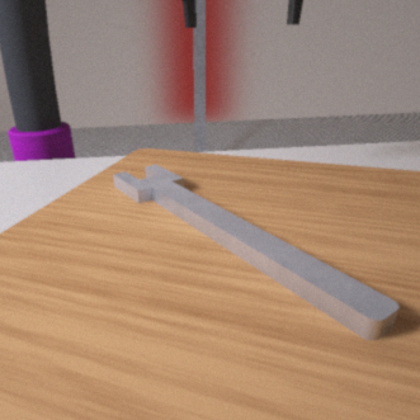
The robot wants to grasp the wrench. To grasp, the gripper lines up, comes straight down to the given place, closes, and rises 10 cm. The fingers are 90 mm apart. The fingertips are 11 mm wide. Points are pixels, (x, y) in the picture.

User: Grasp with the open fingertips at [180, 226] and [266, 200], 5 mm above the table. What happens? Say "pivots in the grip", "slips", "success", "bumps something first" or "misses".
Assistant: success
